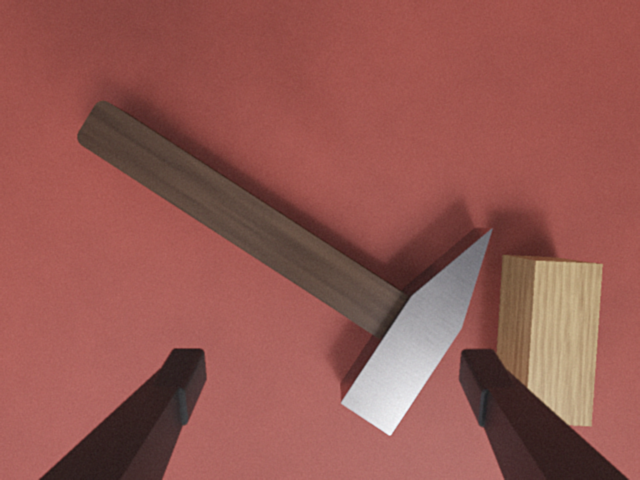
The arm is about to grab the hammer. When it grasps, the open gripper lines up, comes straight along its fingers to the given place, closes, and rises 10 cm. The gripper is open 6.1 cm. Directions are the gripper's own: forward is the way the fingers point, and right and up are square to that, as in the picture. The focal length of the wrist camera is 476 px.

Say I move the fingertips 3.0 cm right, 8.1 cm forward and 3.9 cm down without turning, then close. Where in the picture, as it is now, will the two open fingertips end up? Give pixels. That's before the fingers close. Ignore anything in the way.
(330, 343) and (473, 343)

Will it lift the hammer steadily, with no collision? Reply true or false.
false

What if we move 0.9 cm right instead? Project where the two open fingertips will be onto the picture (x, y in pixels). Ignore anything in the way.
(241, 364) and (494, 365)
